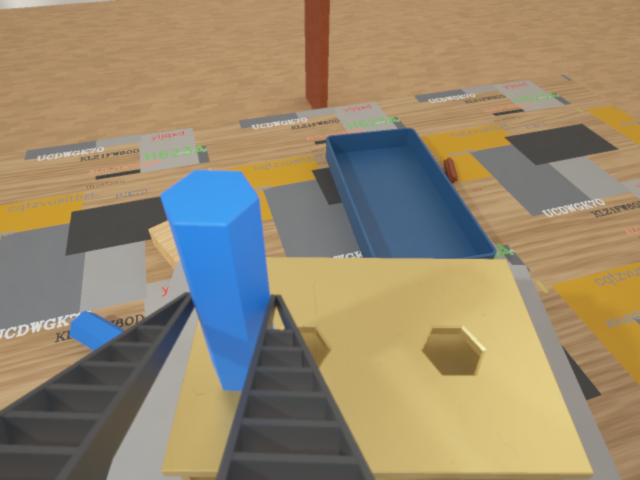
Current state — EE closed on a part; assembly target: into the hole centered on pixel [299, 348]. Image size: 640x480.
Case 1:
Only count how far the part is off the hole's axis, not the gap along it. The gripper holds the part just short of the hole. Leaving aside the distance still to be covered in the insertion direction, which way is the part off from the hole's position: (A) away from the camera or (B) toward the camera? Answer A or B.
B
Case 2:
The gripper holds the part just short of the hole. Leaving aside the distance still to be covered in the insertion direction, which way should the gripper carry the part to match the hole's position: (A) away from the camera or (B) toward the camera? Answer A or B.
A
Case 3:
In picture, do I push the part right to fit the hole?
Yes
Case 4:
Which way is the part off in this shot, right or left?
It's off to the left.
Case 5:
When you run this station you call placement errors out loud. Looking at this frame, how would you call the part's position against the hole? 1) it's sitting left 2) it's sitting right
1
